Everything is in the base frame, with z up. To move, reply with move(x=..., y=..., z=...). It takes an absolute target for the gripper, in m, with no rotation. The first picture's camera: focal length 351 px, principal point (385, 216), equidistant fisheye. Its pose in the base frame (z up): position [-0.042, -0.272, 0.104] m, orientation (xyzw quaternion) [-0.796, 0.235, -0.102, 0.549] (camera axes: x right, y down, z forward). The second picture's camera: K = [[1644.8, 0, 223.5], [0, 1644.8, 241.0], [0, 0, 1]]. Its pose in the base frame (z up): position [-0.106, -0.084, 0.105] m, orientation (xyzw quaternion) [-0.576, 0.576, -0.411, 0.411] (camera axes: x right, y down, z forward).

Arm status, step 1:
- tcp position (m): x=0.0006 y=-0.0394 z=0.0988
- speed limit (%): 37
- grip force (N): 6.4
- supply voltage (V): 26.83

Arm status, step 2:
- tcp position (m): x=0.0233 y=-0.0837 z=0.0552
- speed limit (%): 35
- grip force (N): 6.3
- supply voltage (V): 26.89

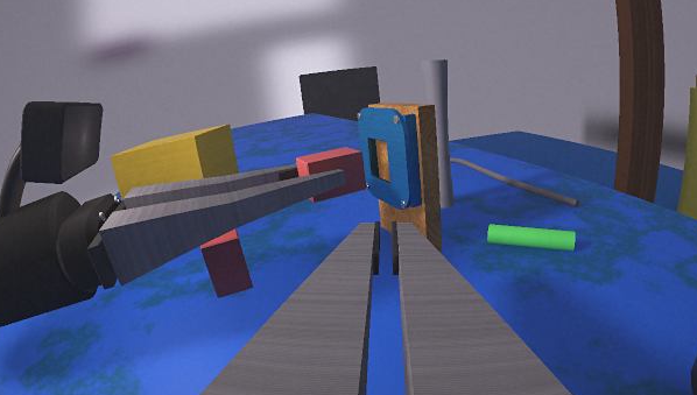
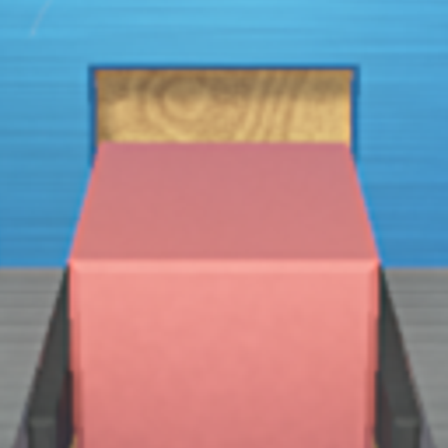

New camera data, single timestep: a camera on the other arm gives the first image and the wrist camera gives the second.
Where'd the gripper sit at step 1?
x=0.0006 y=-0.0394 z=0.0988
